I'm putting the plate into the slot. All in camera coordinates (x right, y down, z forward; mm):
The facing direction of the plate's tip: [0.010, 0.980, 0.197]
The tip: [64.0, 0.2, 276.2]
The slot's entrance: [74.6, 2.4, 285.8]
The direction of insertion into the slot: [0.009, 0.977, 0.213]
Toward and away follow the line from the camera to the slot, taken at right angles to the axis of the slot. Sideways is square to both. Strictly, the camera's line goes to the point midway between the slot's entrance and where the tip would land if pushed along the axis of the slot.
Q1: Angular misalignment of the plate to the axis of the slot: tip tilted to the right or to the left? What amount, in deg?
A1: right, 0.3 degrees

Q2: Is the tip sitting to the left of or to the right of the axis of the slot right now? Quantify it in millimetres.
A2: left, 8 mm

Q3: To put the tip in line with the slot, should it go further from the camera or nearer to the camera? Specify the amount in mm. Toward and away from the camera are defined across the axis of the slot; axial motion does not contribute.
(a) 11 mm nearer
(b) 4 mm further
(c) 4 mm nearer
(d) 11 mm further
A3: d

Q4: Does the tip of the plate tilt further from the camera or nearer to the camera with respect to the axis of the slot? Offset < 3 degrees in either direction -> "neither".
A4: neither
